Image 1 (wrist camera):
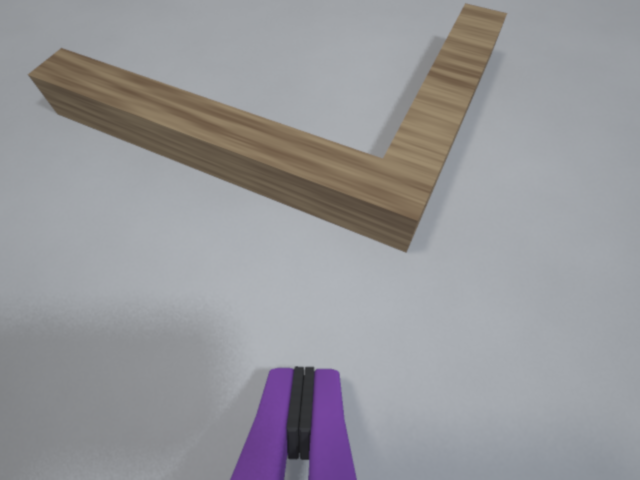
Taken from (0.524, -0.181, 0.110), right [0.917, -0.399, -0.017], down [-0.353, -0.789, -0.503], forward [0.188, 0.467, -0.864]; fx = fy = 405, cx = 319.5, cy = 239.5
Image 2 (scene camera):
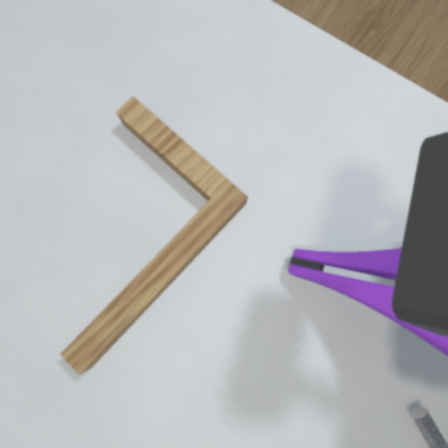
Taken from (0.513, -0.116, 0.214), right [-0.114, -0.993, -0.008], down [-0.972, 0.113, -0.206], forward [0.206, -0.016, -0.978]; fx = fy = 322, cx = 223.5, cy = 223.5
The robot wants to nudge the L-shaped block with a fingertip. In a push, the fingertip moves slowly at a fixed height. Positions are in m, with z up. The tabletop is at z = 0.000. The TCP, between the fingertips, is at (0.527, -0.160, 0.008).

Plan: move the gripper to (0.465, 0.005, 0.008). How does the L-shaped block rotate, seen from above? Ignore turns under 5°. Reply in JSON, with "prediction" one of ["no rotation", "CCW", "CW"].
{"prediction": "no rotation"}
